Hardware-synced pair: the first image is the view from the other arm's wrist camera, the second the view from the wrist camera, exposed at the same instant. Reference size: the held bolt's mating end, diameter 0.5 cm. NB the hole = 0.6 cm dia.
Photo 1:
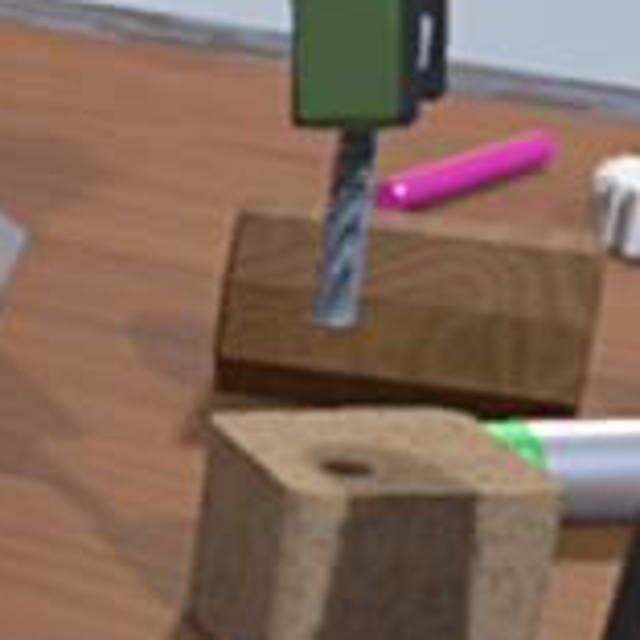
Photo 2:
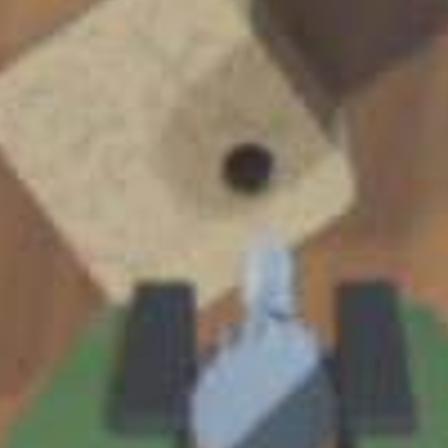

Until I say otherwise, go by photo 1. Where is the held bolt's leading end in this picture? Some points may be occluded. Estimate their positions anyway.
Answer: (331, 319)

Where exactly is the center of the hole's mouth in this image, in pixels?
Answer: (346, 467)

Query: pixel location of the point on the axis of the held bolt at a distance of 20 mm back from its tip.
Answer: (355, 150)

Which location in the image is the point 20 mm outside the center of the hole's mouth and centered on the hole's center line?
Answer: (371, 305)

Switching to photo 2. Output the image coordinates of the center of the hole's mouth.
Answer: (249, 169)

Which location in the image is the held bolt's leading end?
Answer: (264, 261)

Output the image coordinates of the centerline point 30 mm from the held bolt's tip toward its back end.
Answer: (264, 384)

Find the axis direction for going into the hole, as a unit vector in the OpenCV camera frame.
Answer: [0.00, -0.10, 1.00]

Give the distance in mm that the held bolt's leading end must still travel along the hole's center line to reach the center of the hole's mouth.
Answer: 18.1 mm

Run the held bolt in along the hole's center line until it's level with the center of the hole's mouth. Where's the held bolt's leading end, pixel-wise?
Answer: (264, 205)

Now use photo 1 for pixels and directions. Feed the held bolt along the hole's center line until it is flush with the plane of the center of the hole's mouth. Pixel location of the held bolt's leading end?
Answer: (309, 465)

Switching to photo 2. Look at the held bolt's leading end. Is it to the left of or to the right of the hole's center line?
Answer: right

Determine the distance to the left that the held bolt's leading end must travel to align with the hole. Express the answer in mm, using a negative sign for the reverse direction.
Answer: 1.7
